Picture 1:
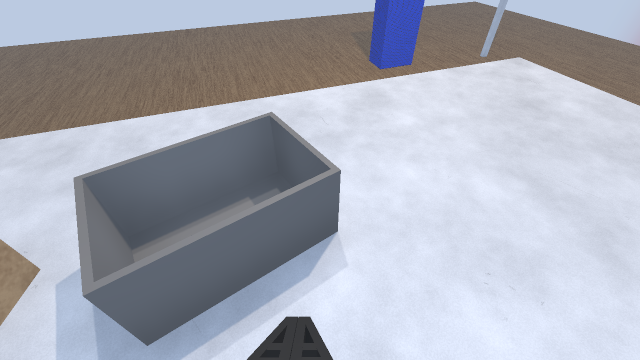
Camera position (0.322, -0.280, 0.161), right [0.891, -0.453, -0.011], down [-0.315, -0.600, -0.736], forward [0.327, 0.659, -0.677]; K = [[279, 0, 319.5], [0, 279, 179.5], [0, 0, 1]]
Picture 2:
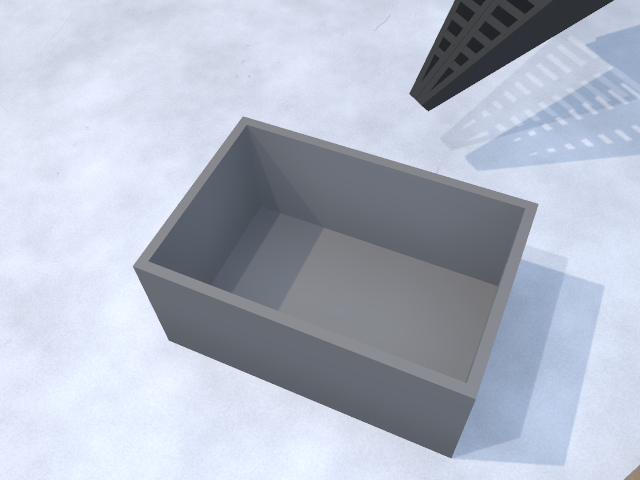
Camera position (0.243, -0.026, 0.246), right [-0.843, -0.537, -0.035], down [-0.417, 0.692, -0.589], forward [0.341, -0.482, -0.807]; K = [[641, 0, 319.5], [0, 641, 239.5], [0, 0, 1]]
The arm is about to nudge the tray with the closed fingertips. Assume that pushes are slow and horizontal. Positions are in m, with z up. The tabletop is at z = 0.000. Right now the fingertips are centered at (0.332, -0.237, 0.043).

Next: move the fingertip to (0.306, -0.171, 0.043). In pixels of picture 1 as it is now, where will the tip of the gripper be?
(202, 231)

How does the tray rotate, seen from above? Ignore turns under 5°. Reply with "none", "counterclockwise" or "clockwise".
clockwise
